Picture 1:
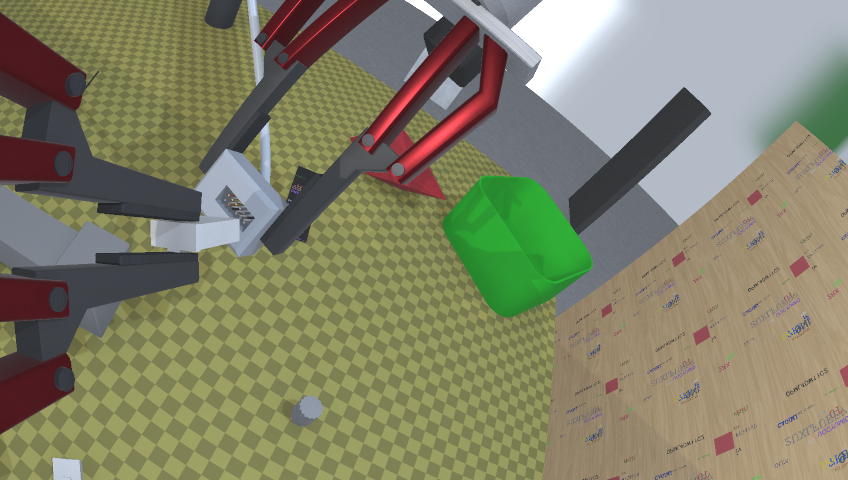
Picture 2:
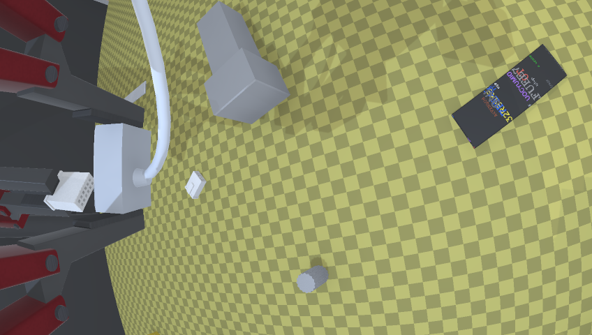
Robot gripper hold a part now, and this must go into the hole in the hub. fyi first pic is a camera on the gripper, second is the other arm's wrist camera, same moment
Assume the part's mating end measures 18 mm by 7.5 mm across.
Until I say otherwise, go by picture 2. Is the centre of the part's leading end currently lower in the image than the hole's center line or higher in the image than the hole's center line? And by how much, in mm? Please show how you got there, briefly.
Leading end at (85, 192), hole at (107, 177)
Gap along the axis ≈ 15.9 mm
Pushed straight in, it lands at (111, 193)
Its miss has a component of 15.7 px toward the bottom of the picture
Scale that way ≈ 2.25 px/mm
Offset = 15.7 / 2.25 = 7.0 mm
Final answer: Lower, 7.0 mm
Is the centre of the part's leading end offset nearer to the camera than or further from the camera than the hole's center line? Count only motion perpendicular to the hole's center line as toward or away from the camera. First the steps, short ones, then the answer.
Picture 2: leading end at (85, 192), hole at (107, 177)
Picture 1: leading end at (219, 227), hole at (234, 208)
Let g be the gap along the axis, d the offset away from picture 2's camera, and s the offset downward in picture 2
s ≈ 7.0 mm
In picture 2 it looks 11.2 mm out along the axis: 0.82 g - 0.58 d + 0.02 s = 11.2
In picture 1 it looks 5.1 mm out along the axis: 0.51 g + 0.52 d - 0.68 s = 5.1
Solving: g = 15.9 mm, d = 3.4 mm
Final answer: Further
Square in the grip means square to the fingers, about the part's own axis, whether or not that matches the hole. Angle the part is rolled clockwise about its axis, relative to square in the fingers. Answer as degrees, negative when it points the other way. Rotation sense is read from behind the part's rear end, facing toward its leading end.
3
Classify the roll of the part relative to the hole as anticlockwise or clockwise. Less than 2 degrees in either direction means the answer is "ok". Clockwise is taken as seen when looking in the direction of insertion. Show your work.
Across its leading end, its midline runs from (78, 207) to (93, 177)
Matched to the hole, that would run from (86, 211) to (85, 172)
So it's rolled about 41° anticlockwise
Final answer: Anticlockwise
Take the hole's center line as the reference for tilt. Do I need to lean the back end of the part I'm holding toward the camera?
Yes.
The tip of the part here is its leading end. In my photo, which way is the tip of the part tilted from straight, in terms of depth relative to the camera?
Toward the camera
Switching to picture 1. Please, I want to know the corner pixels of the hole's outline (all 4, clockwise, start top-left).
(226, 185), (254, 218), (242, 232), (214, 199)
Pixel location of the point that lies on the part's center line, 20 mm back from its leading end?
(181, 233)
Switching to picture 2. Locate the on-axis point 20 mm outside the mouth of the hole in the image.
(75, 176)
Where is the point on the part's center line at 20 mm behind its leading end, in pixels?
(61, 190)
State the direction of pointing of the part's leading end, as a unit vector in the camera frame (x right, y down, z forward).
[1.00, 0.00, -0.06]
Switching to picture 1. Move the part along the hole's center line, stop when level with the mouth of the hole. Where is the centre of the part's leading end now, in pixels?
(241, 227)
